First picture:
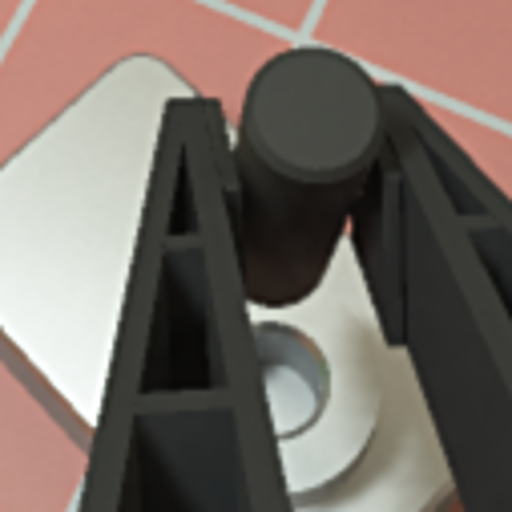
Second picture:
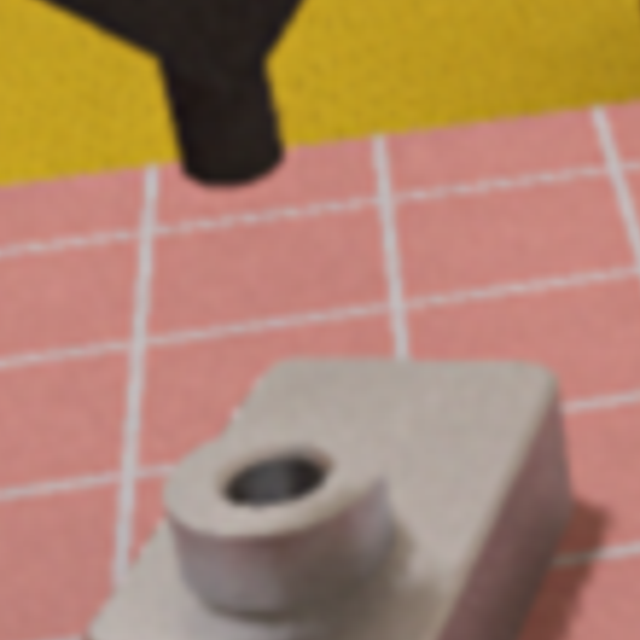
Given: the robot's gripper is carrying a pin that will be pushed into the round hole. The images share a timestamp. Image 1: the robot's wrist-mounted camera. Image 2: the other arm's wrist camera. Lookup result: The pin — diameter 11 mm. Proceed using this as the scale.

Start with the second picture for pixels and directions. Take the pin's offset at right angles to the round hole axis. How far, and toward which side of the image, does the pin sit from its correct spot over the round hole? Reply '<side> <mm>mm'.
right 2.1mm
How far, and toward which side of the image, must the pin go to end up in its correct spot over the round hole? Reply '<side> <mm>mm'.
left 2.1mm
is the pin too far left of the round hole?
no
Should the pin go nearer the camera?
Yes
